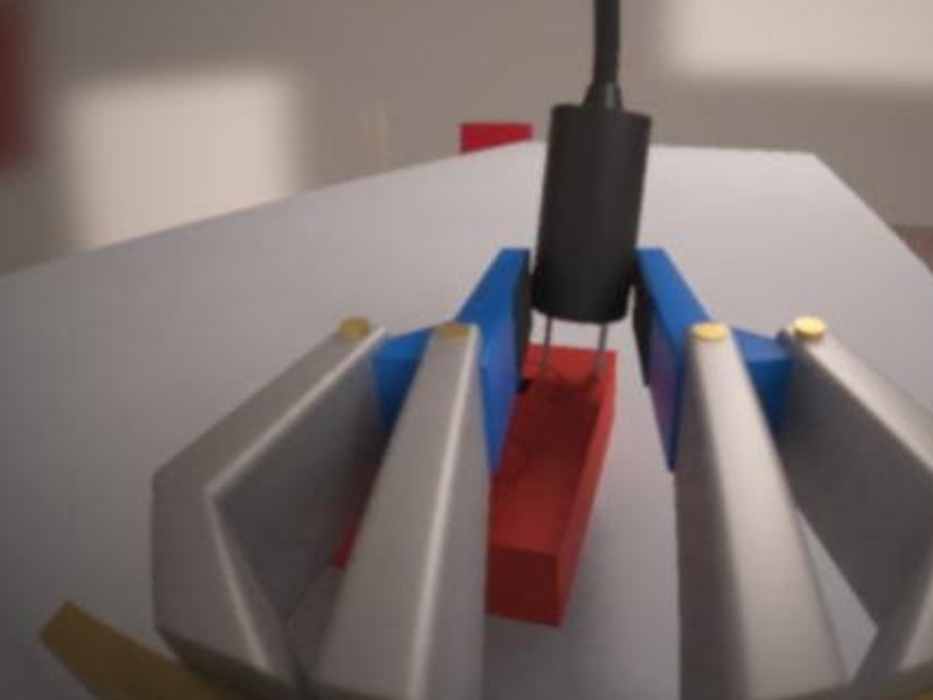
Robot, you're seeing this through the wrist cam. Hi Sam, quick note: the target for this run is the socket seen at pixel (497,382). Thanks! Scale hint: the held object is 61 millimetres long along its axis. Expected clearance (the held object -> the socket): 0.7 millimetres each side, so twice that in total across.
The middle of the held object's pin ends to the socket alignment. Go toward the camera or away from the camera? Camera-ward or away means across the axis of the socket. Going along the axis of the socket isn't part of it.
toward

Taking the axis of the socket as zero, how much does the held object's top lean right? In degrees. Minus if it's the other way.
+7

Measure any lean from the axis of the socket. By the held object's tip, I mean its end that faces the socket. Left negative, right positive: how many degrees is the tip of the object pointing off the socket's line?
-7°

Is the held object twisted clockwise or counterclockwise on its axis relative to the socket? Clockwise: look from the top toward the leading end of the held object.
counterclockwise

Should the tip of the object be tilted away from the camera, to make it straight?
Yes

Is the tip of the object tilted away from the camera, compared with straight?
No

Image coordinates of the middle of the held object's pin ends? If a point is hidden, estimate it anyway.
(571, 370)

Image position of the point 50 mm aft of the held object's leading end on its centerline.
(596, 159)

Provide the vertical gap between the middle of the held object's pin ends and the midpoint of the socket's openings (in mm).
1.3 mm

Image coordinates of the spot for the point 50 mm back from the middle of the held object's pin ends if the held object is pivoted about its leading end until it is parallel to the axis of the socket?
(570, 159)

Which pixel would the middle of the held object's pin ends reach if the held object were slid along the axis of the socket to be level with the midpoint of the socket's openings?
(571, 375)
